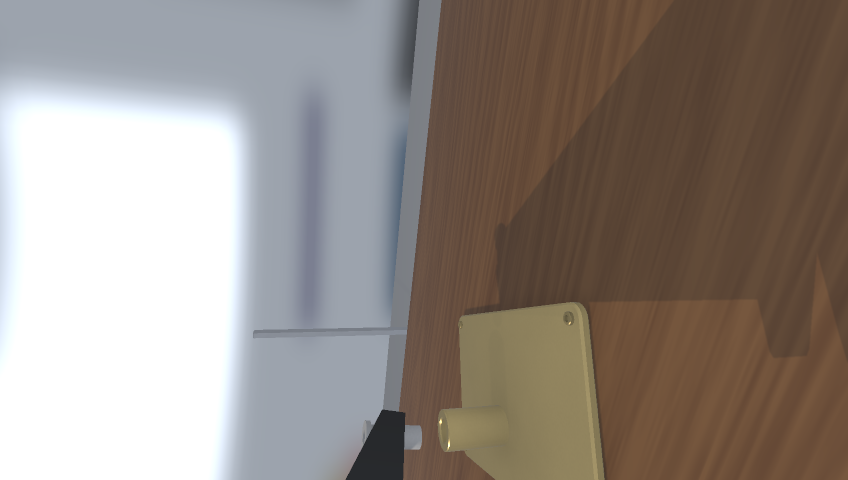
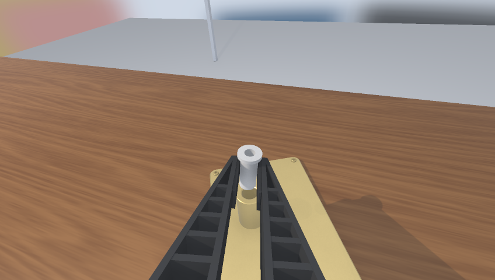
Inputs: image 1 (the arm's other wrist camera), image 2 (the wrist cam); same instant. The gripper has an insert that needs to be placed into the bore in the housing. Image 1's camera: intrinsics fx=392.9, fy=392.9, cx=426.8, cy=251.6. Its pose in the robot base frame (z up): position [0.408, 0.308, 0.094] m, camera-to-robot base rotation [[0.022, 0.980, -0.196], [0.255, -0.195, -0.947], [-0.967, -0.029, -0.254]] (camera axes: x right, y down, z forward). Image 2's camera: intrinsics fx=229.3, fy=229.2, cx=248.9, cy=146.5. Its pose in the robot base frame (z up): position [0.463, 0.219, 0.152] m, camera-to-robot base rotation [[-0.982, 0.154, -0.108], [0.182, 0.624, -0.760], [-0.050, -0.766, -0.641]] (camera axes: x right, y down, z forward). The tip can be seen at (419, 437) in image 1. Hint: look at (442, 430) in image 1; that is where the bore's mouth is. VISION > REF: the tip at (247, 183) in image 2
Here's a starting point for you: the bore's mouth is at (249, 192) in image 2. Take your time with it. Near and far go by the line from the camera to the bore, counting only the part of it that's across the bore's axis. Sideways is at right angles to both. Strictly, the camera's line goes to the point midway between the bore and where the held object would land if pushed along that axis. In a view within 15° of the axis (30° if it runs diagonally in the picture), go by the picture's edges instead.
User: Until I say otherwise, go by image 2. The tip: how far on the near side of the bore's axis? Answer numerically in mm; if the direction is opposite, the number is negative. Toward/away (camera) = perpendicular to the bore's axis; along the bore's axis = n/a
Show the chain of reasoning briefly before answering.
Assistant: Image 2: tip at (247, 183), bore at (249, 192)
Image 1: tip at (419, 437), bore at (442, 430)
Let g be the gap along the axis, d the offset away from image 2's camera, and s the offset to the right in image 2
s ≈ -0.8 mm
In image 2 it looks 4.8 mm out along the axis: 0.63 g + 0.78 d = 4.8
In image 1 it looks 10.5 mm out along the axis: 0.96 g + 0.26 d - 0.1 s = 10.5
Solving: g = 11.8 mm, d = -3.3 mm
Answer: 3.3

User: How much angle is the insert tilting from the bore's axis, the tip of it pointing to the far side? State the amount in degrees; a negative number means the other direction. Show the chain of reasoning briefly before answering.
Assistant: Tip at (247, 183)
20 mm back along its center line: (249, 158)
If it were straight, that would be at (245, 157)
The difference has a component of 0.4 px to the near side
At about 1.32 px/mm, that's 0.4 / 1.32 = 0.3 mm
Its rear end leans asin(0.3 / 20) = 1° that way, so its tip points to the far side
Answer: 1

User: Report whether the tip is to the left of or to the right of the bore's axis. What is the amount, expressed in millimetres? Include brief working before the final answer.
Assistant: Tip at (247, 183), bore at (249, 192)
Gap along the axis ≈ 11.7 mm
Pushed straight in, it lands at (248, 196)
Its miss has a component of 1.2 px left
Scale that way ≈ 1.65 px/mm
Offset = 1.2 / 1.65 = 0.7 mm
Answer: 0.7 mm left

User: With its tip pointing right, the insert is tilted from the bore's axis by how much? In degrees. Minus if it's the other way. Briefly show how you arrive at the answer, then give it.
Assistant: Tip at (247, 183)
20 mm back along its center line: (249, 158)
If it were straight, that would be at (245, 157)
The difference has a component of 4.0 px right
At about 1.95 px/mm, that's 4.0 / 1.95 = 2.1 mm
Its rear end leans asin(2.1 / 20) = 6° that way, so its tip points left
Answer: -6
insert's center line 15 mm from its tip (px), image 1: (384, 437)
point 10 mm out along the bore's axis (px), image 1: (421, 432)
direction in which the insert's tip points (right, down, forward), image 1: [0.96, 0.13, 0.26]
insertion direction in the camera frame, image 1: [0.97, 0.03, 0.25]
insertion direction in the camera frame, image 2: [0.05, 0.77, 0.64]
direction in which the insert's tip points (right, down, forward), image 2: [-0.05, 0.76, 0.65]
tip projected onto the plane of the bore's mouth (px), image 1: (445, 434)

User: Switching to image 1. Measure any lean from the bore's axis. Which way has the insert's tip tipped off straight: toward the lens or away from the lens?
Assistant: Away from the lens, by 3°.

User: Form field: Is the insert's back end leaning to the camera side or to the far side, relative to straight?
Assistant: The back end leans 3° to the camera side.

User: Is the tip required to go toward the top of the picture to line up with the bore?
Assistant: yes
